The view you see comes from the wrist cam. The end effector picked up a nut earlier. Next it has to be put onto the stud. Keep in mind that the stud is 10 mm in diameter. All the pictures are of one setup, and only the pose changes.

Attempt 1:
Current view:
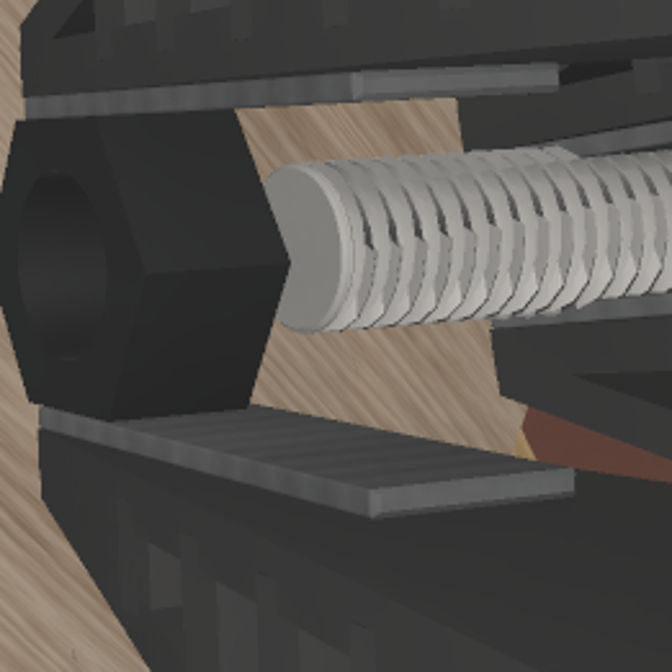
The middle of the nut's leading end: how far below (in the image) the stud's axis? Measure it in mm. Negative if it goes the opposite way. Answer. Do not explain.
0.0

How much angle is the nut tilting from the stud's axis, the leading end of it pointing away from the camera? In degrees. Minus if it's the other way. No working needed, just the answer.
0

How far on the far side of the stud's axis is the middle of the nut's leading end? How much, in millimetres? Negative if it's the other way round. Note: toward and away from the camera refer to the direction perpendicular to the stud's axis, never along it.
0.0
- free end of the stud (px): [293, 248]
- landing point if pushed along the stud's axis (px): [293, 248]

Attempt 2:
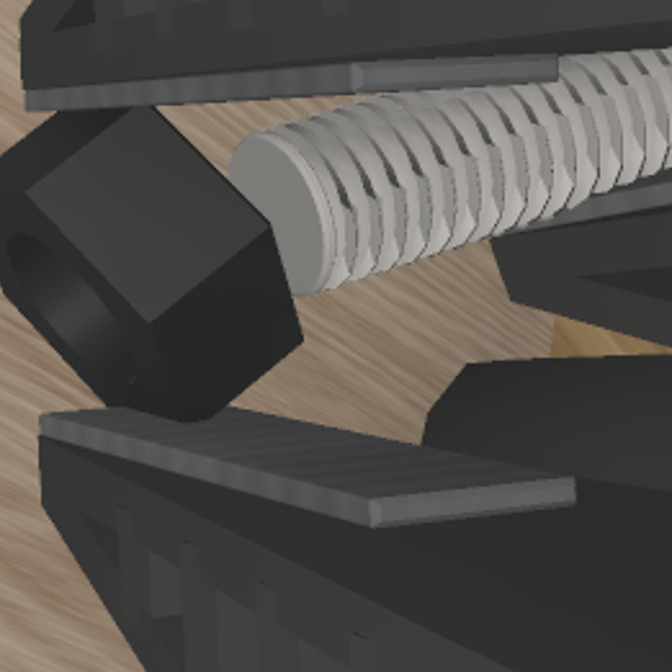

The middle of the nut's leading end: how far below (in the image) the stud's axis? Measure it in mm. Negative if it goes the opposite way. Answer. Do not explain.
-1.5

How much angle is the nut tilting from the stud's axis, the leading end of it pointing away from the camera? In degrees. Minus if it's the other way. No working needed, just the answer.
-6

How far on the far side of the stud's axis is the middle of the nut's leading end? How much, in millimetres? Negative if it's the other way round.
-0.3
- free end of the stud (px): [273, 216]
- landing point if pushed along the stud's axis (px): [267, 190]

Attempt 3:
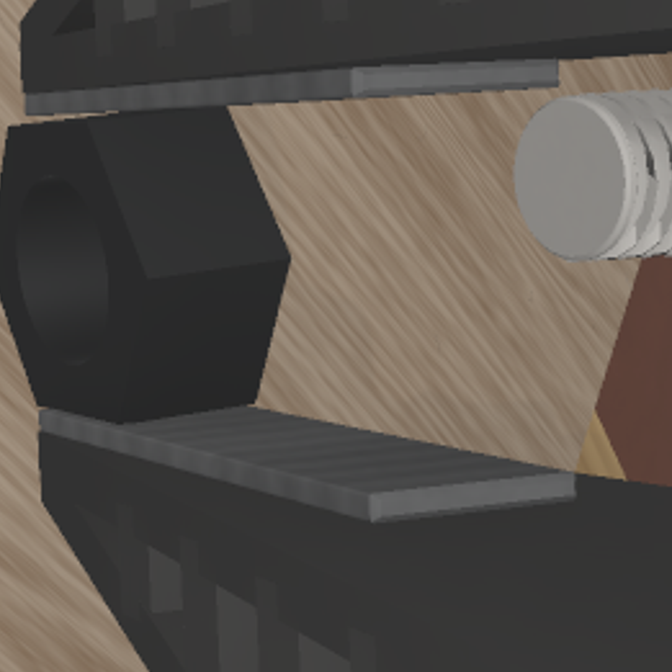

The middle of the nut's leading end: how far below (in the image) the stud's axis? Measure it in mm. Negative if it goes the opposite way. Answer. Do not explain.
2.7

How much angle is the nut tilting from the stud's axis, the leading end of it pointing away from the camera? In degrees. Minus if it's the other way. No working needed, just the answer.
0

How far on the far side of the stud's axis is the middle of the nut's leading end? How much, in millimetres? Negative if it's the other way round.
1.6
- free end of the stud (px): [567, 178]
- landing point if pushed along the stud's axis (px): [552, 225]

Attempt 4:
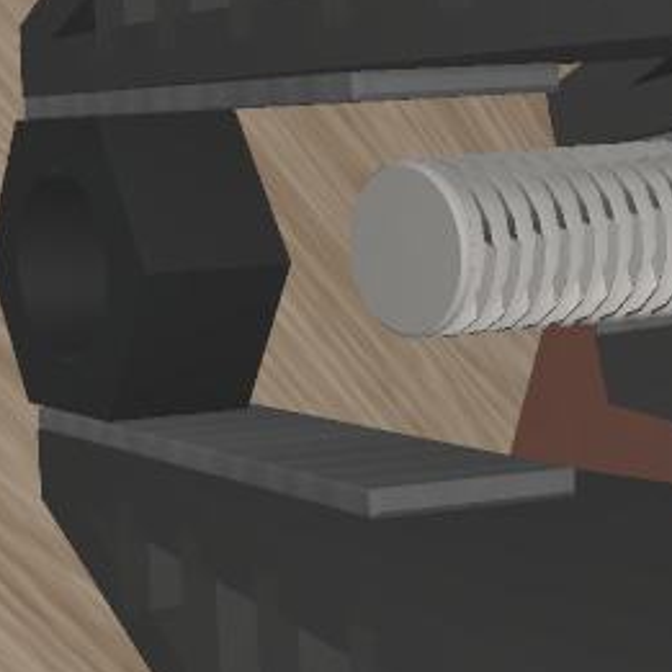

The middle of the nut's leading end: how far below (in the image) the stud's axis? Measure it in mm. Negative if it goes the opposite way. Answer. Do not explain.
-0.6

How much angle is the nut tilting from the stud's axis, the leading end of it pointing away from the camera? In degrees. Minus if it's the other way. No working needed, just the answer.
-2

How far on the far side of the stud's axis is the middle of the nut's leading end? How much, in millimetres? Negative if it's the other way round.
6.4
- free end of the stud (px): [402, 249]
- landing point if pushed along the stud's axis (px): [327, 244]

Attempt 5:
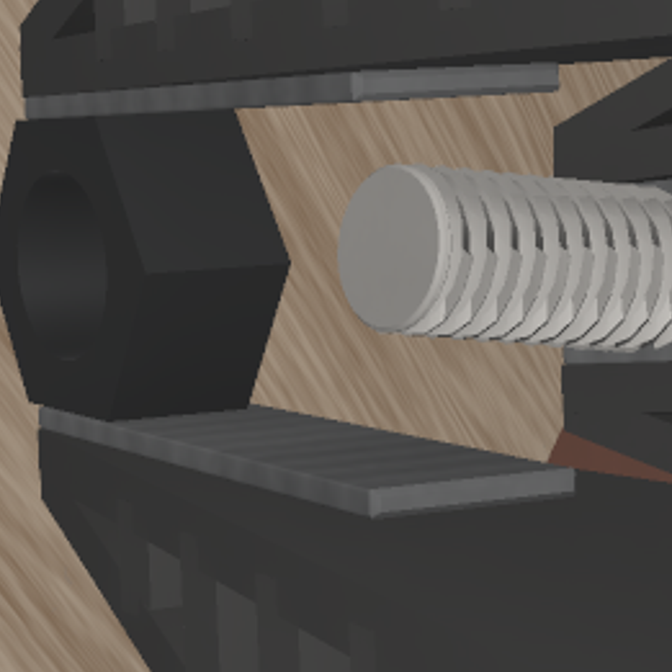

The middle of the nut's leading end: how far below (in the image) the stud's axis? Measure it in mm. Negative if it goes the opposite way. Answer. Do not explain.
1.3

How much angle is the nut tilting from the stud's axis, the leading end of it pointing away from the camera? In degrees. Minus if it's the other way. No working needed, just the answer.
0

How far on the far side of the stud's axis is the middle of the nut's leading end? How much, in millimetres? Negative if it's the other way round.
0.9
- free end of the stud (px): [386, 247]
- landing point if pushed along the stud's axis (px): [374, 269]

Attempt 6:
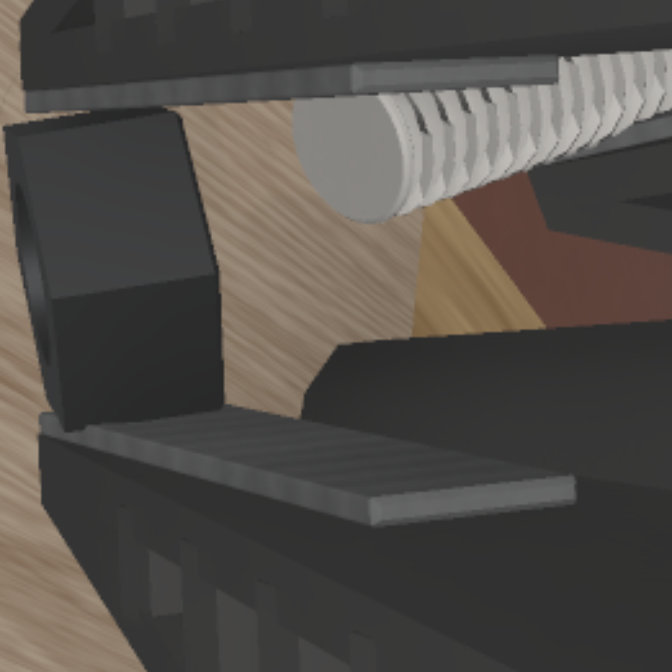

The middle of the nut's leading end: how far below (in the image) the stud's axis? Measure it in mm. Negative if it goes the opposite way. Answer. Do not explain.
2.6

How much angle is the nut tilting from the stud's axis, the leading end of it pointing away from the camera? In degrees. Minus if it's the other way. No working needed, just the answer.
-24

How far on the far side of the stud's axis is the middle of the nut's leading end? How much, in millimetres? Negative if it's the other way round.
-1.0
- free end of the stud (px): [345, 145]
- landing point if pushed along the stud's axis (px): [372, 183]

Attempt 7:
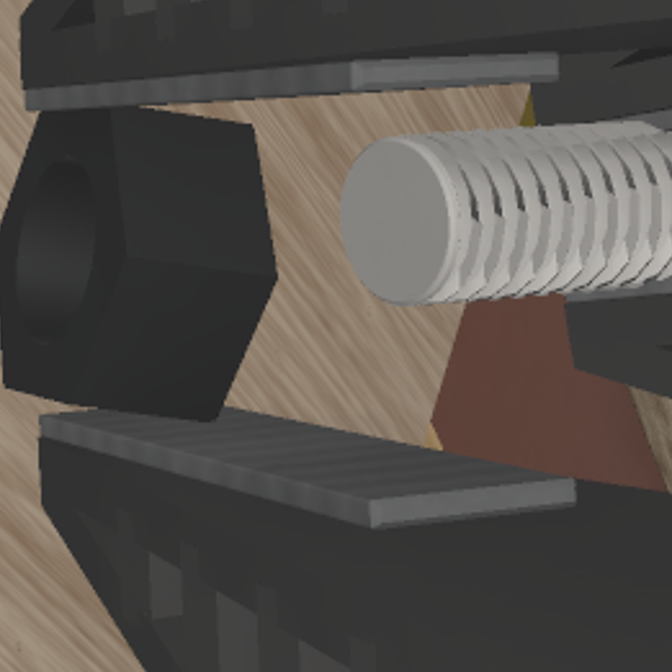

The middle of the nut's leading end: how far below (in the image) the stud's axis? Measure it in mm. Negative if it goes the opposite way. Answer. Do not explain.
1.9

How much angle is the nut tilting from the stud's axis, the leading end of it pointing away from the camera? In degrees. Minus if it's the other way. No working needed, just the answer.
-7

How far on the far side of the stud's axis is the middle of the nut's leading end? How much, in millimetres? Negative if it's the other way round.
1.9
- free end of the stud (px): [392, 221]
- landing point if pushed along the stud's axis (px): [372, 256]

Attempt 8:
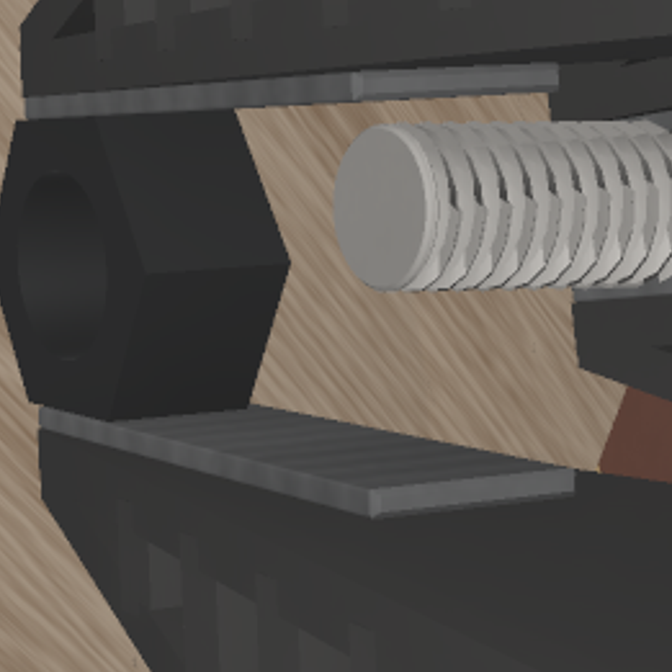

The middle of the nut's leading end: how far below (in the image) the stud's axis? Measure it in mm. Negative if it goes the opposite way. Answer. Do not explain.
2.5

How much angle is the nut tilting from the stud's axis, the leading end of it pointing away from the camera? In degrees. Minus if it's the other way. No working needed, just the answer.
2

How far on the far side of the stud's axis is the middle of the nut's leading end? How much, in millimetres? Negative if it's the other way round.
-0.6
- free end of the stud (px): [377, 207]
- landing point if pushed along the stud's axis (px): [384, 251]
